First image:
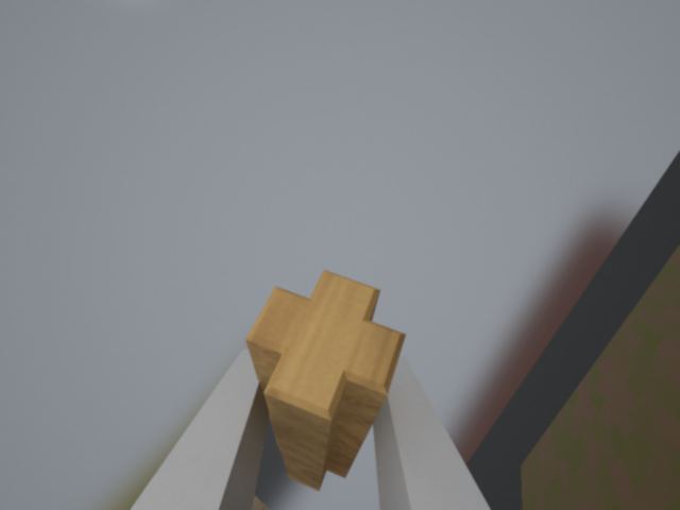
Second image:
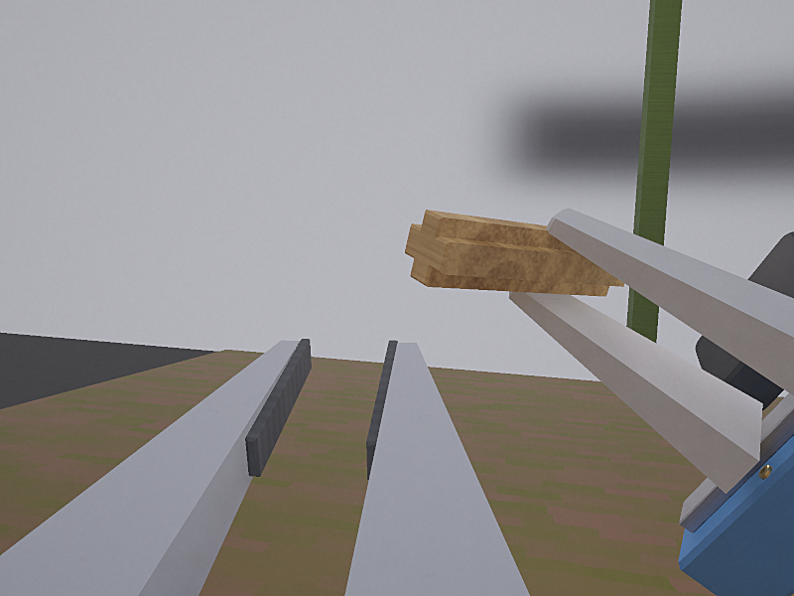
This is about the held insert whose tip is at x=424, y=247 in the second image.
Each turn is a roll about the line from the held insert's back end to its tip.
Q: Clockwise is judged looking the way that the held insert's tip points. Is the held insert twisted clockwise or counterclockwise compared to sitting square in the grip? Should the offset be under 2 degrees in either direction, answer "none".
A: clockwise
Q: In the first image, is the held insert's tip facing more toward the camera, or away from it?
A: away
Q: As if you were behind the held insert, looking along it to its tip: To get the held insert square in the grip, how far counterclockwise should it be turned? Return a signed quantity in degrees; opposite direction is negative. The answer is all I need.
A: 19
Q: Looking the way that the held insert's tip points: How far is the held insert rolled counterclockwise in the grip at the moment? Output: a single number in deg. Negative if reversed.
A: -19
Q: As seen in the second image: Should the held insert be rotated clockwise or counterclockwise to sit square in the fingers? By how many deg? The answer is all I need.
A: clockwise, 19 degrees
